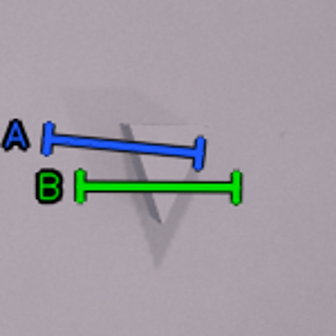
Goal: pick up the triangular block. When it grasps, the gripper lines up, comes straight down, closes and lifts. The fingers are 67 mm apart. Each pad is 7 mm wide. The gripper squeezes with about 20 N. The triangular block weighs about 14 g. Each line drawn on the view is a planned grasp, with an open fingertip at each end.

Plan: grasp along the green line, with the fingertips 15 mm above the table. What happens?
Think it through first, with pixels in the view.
Open fingertips: (80, 186) and (236, 187)
Way in: clear.
The fingers overlap it by 7 mm from their tips.
Width at the pads: 14 mm
Once gripped, the pads press on it about 20° from head-on.
Weight: about 14 g
Center of mass: (160, 157), 12 mm horizontally from the middle of where it's gripped
The pads can hold that.
Answer: It's held firmly, and lifts cleanly.
